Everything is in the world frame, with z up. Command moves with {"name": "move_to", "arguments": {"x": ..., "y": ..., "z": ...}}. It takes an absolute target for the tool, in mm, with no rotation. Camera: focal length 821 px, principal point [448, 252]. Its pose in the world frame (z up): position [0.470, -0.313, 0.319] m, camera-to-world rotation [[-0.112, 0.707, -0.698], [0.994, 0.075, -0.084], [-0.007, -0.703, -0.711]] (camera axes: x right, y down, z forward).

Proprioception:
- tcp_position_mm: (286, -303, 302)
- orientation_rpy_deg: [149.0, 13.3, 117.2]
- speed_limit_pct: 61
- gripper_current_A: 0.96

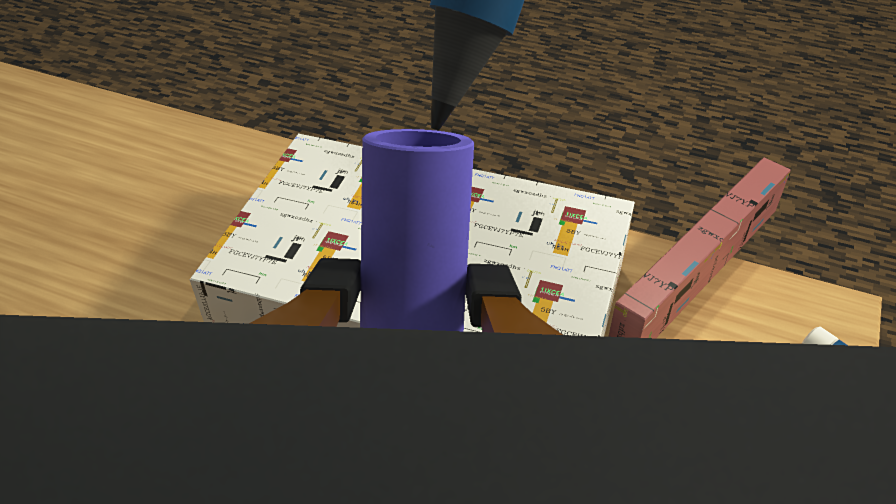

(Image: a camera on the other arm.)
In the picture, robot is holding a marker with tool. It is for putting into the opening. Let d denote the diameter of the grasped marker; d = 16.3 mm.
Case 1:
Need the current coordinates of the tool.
(286, -303, 302)
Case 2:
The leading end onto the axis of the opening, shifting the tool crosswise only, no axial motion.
{"name": "move_to", "arguments": {"x": 280, "y": -307, "z": 299}}
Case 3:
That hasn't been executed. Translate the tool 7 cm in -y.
{"name": "move_to", "arguments": {"x": 286, "y": -373, "z": 302}}
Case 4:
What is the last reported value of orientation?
[149.0, 13.3, 117.2]
